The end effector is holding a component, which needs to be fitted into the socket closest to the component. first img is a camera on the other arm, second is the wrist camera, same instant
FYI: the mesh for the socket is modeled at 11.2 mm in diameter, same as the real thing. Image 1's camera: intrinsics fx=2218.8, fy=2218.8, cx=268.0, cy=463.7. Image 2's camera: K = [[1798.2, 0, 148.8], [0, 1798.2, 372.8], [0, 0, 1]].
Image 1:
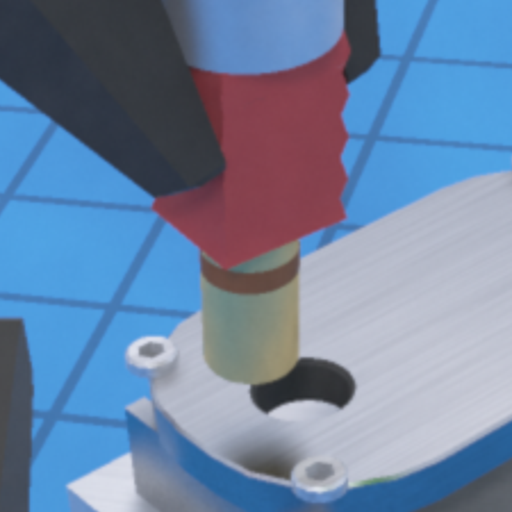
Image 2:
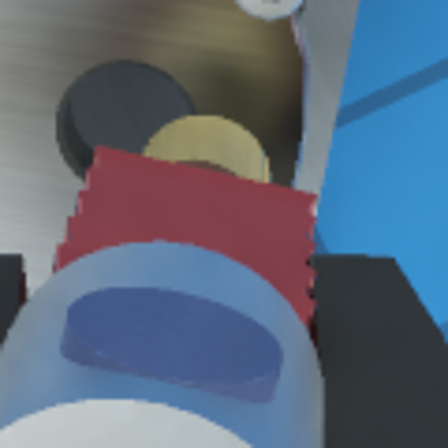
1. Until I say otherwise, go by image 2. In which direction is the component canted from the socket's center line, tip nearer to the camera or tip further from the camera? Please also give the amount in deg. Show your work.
Tip at (203, 177)
30 mm back along its center line: (175, 317)
If it were straight, that would be at (180, 345)
The difference has a component of 26.5 px nearer to the camera
At about 13.39 px/mm, that's 26.5 / 13.39 = 2.0 mm
Its back end leans asin(2.0 / 30) = 4° that way, so its tip points further from the camera
=> further, 4°
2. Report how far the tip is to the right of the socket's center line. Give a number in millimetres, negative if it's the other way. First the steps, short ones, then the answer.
Tip at (203, 177), socket at (127, 130)
Gap along the axis ≈ 8.4 mm
Pushed straight in, it lands at (208, 141)
Its miss has a component of 82.3 px to the right
Scale that way ≈ 11.68 px/mm
Offset = 82.3 / 11.68 = 7.0 mm
=> 7.0
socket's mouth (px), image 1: (302, 388)
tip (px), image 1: (251, 355)
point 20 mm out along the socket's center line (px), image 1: (292, 244)
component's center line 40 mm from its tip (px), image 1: (246, 43)
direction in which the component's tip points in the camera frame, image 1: [0.01, 0.76, 0.65]
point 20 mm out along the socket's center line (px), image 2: (103, 222)
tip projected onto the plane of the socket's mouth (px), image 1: (256, 414)
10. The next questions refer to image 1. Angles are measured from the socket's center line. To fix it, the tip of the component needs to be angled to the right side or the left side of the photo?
It needs to be angled to the right side.
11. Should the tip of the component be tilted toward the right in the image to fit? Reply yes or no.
yes
